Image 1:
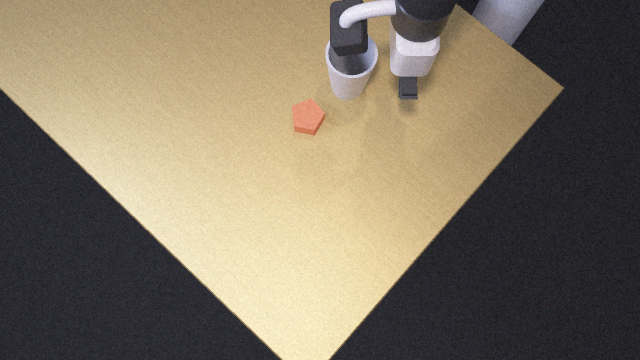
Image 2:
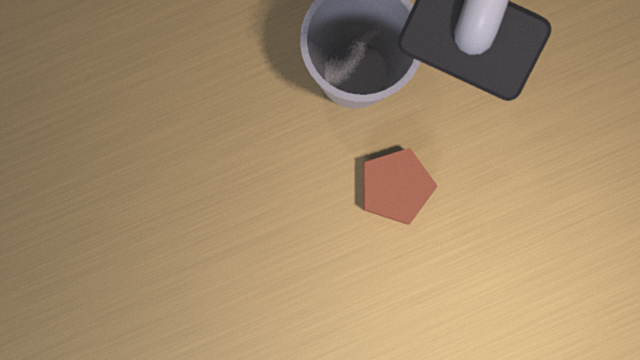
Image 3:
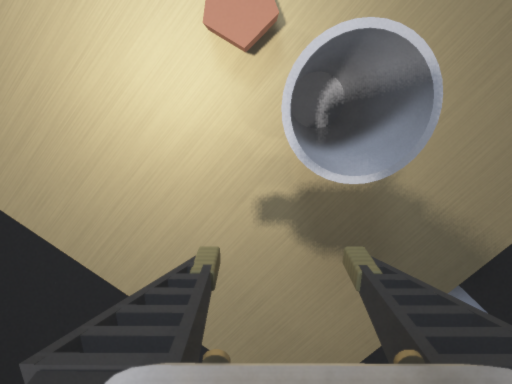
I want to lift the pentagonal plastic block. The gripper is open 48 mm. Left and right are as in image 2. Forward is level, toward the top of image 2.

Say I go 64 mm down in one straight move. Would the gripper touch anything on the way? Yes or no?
No
